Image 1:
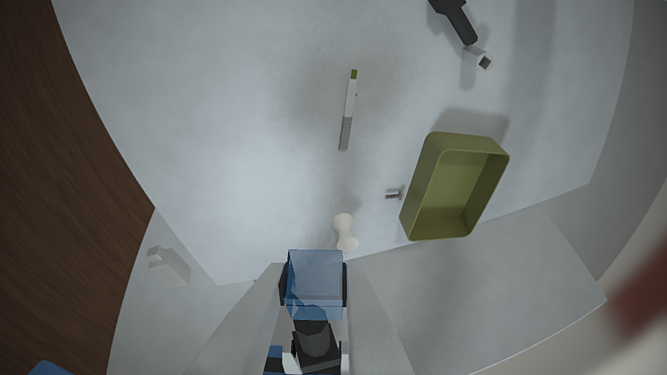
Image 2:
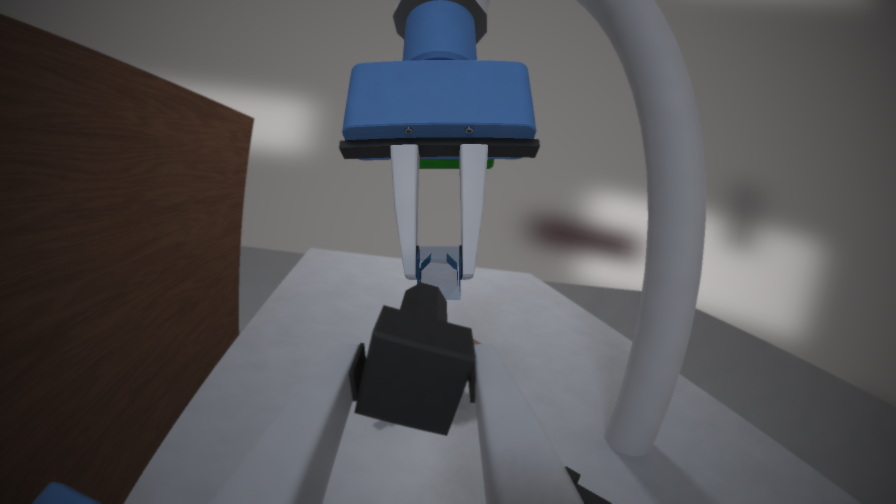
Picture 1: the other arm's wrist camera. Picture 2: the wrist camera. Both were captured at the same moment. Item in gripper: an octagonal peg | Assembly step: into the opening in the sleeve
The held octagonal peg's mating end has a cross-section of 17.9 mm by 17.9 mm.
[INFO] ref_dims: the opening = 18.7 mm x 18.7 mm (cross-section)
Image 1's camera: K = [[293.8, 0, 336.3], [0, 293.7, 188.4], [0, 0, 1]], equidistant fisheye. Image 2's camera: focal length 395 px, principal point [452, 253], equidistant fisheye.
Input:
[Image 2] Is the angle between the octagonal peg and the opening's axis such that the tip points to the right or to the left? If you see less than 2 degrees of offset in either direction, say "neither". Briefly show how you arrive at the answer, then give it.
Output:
Tip at [424, 303]
50 mm back along its center line: [415, 360]
If it were straight, that would be at [416, 368]
The difference has a component of 1.2 px to the left
At about 3.3 px/mm, that's 1.2 / 3.3 = 0.4 mm
Its back end leans asin(0.4 / 50) = 0° that way
So: neither
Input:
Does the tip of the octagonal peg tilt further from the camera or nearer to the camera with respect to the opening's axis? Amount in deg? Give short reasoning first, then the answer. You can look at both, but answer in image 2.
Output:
Tip at [424, 303]
50 mm back along its center line: [415, 360]
If it were straight, that would be at [416, 368]
The difference has a component of 7.4 px nearer to the camera
At about 2.75 px/mm, that's 7.4 / 2.75 = 2.7 mm
Its back end leans asin(2.7 / 50) = 3° that way, so its tip points further from the camera
So: Further, 3 degrees
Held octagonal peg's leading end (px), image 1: [310, 319]
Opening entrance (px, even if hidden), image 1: [317, 297]
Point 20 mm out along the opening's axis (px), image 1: [320, 313]
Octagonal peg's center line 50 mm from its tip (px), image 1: [316, 346]
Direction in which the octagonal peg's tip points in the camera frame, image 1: [0.00, -0.74, -0.67]
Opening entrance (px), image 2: [438, 279]
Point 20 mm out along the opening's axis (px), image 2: [438, 295]
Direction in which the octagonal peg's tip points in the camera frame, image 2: [-0.02, -0.22, 0.97]
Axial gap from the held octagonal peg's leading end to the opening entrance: 29.7 mm
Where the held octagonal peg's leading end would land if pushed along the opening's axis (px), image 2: [427, 279]
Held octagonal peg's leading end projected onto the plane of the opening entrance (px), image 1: [304, 297]
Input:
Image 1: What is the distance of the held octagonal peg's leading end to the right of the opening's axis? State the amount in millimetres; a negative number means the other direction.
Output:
-5.6
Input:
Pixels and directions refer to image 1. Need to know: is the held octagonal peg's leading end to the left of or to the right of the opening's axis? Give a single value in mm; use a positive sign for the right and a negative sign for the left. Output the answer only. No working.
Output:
-5.6
